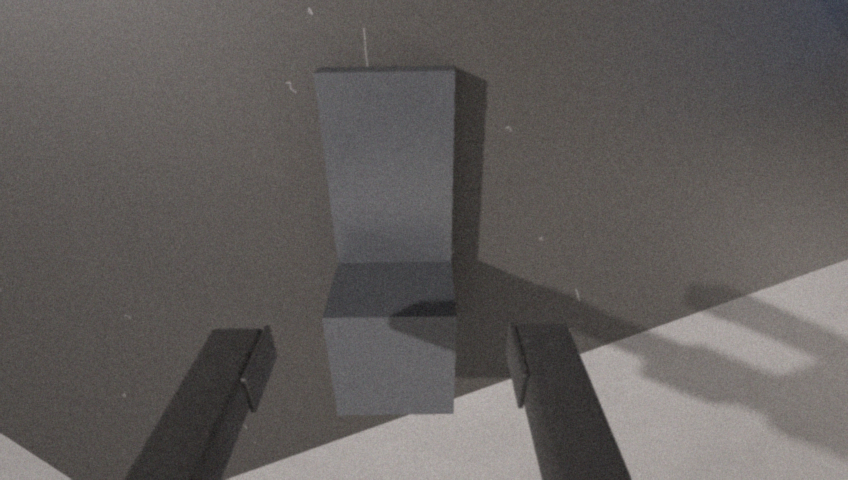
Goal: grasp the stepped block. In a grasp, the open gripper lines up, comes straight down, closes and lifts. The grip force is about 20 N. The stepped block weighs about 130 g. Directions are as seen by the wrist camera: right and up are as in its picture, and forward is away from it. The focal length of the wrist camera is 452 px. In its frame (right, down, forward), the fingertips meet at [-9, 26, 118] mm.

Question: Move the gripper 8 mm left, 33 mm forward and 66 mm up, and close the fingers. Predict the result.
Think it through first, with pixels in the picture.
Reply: Open fingertips: [283, 121] and [465, 117]
Their height above the table: 17 mm
Way in: clear.
Between the pads: nothing. They close 7 mm short of it.
Answer: The fingers miss it, and close on air.

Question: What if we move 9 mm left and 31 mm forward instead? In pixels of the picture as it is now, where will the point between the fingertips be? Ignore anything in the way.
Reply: [368, 318]

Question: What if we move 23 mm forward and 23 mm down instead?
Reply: [395, 397]

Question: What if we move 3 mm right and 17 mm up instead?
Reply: [401, 273]
